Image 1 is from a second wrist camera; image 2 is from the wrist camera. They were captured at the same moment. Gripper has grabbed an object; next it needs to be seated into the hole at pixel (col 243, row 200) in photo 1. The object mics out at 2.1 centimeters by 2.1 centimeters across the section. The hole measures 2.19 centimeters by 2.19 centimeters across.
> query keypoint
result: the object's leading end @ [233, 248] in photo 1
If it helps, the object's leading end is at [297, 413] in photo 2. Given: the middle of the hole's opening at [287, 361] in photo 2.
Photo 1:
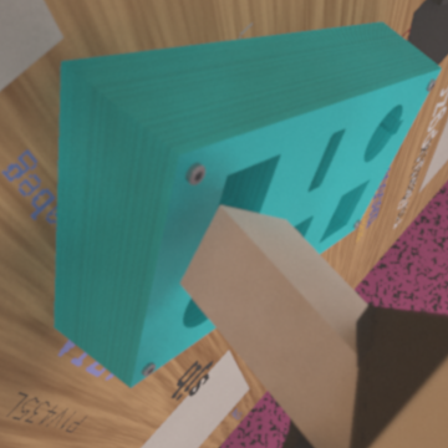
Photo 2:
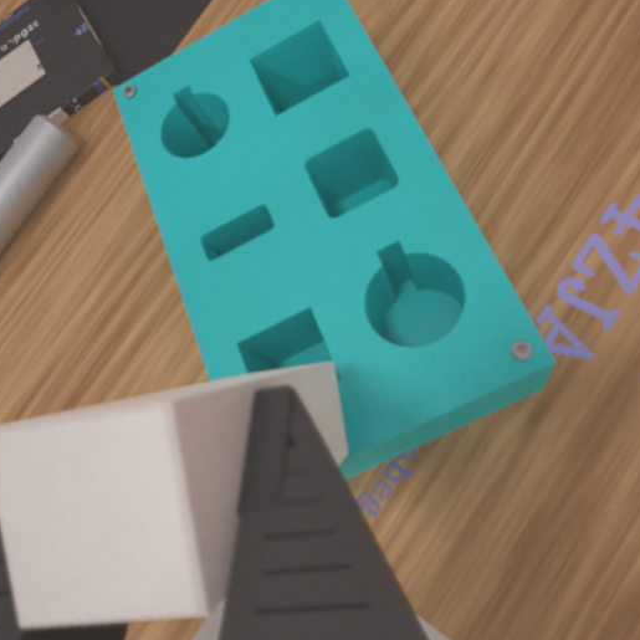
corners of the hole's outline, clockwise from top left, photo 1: [227, 175], [281, 153], [257, 220], [206, 247]
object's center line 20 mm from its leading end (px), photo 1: [283, 305]
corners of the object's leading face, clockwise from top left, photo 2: [249, 376], [332, 364], [345, 450], [263, 460]
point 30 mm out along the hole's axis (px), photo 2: [234, 322]
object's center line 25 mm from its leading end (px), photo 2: [257, 433]
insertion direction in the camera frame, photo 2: [0.23, 0.24, 0.94]
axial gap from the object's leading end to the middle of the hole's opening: 10.1 mm
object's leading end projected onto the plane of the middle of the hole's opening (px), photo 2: [311, 420]
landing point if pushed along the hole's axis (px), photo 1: [199, 222]
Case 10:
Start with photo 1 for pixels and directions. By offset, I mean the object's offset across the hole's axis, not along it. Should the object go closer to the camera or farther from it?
Farther
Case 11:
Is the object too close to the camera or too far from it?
Too close
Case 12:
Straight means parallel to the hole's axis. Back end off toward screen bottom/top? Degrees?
Toward screen bottom, 8°
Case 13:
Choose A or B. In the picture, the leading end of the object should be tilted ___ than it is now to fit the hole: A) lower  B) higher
A
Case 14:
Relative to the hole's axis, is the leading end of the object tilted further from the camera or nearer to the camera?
further
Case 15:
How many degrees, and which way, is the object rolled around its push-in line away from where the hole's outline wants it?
18° clockwise.
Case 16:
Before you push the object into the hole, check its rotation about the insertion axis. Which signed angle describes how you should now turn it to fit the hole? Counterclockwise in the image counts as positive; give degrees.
+18°
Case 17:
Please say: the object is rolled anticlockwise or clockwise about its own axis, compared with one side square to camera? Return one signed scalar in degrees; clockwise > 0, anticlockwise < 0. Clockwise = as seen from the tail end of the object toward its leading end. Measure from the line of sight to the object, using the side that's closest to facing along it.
-29
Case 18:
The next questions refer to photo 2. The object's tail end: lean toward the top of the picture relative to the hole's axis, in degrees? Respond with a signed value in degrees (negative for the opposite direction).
-19
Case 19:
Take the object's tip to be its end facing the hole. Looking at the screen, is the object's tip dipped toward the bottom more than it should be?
No
